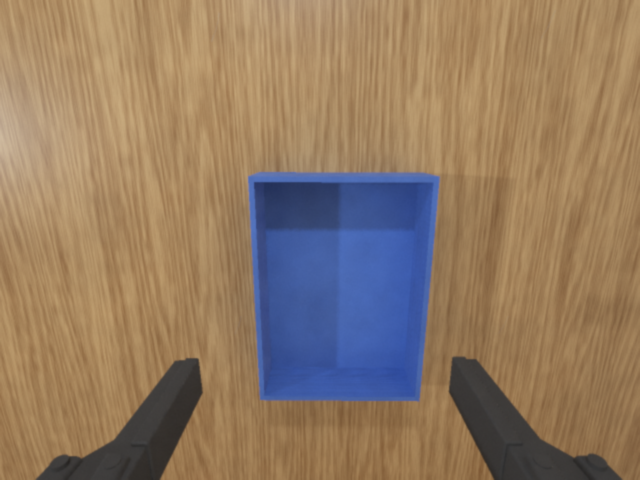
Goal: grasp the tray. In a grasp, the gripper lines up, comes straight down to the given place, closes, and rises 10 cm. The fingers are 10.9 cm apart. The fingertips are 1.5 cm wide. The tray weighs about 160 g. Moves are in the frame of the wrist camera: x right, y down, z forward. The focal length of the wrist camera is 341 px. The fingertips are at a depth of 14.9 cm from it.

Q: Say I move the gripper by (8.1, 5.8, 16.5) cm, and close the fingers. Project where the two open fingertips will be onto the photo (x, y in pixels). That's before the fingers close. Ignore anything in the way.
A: (351, 366) and (469, 366)

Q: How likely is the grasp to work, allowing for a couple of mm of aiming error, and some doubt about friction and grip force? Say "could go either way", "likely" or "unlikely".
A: unlikely

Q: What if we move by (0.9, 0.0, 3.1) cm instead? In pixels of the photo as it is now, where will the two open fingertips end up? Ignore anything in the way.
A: (238, 352) and (444, 350)

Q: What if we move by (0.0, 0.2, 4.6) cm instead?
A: (229, 347) and (419, 346)

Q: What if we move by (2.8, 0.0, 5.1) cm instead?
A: (279, 341) and (464, 340)

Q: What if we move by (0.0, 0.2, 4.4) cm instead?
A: (228, 347) and (420, 346)

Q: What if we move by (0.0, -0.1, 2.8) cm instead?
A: (220, 351) and (429, 350)

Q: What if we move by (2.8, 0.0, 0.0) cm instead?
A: (264, 375) and (513, 374)

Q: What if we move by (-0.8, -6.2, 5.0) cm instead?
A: (218, 235) and (404, 233)

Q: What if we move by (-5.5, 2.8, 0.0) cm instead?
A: (76, 438) and (323, 437)
